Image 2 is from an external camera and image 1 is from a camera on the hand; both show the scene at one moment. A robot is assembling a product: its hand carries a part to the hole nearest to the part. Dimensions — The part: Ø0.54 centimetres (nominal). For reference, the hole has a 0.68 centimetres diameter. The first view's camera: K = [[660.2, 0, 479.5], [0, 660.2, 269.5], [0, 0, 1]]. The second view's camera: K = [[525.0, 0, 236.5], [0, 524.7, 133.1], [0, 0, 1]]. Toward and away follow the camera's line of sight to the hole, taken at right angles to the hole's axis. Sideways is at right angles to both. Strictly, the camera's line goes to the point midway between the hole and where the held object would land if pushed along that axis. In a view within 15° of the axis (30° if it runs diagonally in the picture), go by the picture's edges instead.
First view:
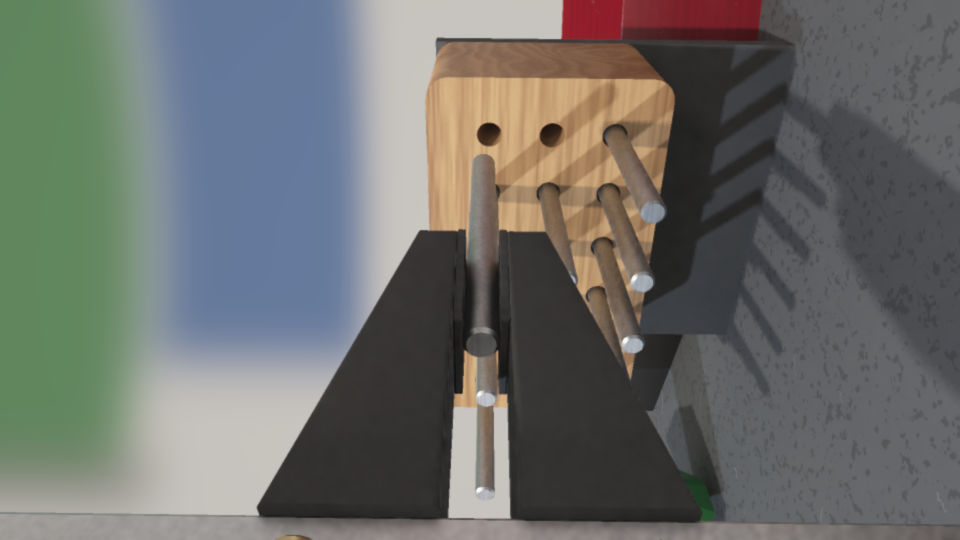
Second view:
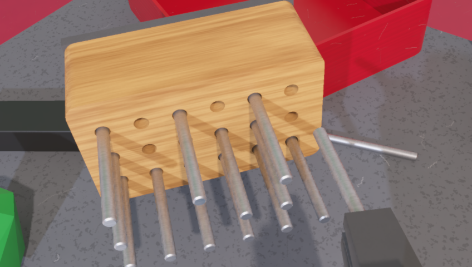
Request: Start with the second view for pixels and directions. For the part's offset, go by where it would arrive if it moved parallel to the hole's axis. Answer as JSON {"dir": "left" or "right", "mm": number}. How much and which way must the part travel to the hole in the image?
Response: {"dir": "left", "mm": 3.1}

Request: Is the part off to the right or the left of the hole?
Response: It's off to the right.

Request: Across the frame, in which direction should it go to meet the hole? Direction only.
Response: left
